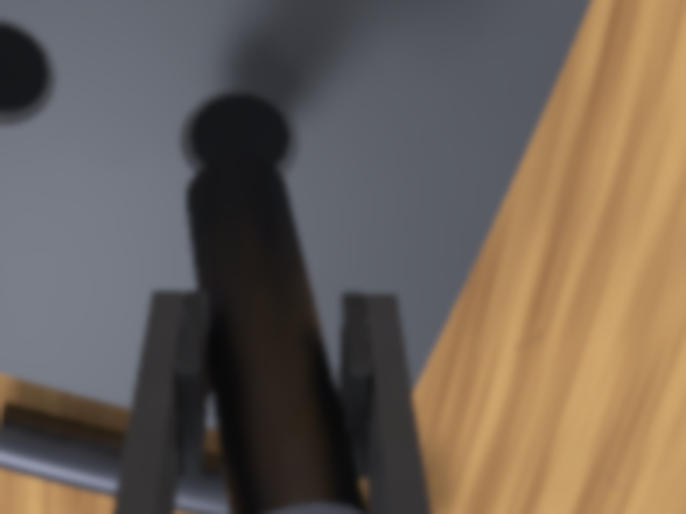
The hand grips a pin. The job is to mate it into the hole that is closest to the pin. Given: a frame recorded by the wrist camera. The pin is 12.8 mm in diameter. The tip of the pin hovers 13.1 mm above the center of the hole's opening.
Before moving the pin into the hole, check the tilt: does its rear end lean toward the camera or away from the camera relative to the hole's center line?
Away
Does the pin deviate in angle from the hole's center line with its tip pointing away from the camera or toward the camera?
Toward
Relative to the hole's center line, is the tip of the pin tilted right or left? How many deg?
Left, 9.2°
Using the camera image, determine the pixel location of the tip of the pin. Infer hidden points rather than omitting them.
x=236, y=195
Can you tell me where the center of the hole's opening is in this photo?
x=239, y=142
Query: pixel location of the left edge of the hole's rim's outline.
x=189, y=138
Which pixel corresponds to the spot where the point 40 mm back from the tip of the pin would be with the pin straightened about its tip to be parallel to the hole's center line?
x=221, y=415
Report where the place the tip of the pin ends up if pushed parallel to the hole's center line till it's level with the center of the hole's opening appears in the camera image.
x=239, y=143
